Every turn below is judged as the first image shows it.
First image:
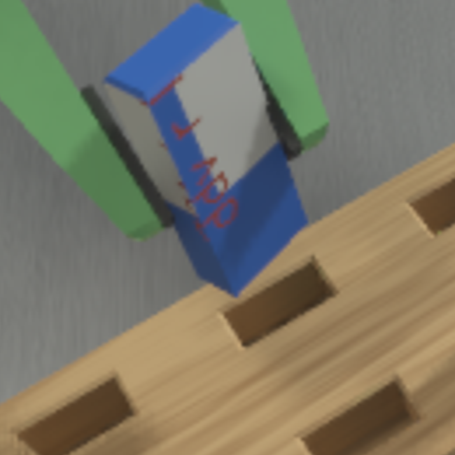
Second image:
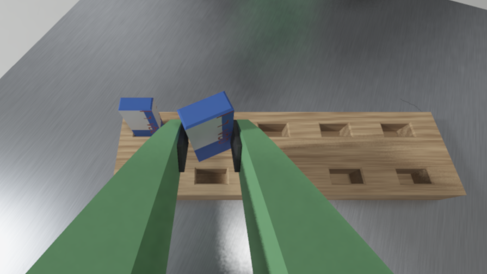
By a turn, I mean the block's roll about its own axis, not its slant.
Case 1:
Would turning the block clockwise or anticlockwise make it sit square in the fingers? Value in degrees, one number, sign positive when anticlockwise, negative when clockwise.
-23
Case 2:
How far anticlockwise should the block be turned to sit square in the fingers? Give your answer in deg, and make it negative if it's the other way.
-23
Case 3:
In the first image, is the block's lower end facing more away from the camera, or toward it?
away
